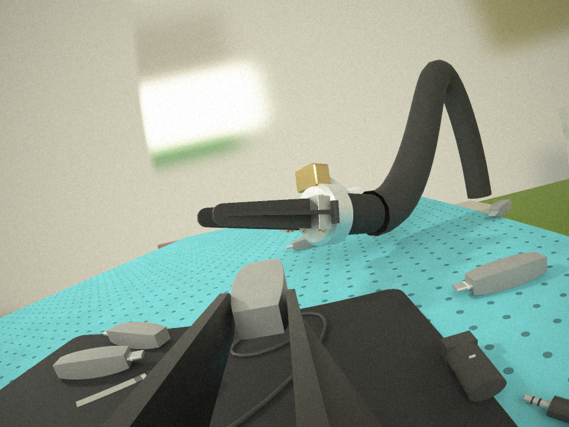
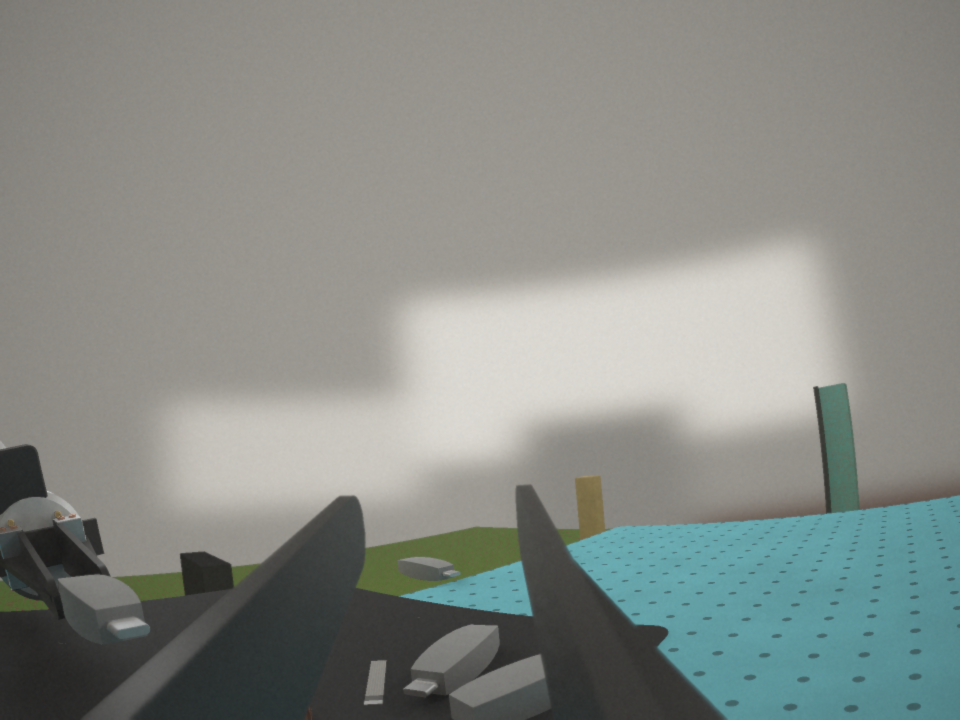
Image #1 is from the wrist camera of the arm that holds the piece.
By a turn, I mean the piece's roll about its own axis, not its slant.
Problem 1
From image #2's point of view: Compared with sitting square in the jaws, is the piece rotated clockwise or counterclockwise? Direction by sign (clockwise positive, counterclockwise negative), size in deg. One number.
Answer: 7
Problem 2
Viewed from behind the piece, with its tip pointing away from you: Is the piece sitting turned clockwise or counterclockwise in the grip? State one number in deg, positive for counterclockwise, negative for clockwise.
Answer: 7
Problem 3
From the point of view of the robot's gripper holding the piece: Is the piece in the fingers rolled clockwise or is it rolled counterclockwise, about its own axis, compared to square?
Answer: Counterclockwise
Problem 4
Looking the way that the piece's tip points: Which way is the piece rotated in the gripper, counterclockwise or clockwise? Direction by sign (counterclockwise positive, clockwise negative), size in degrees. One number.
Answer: 7
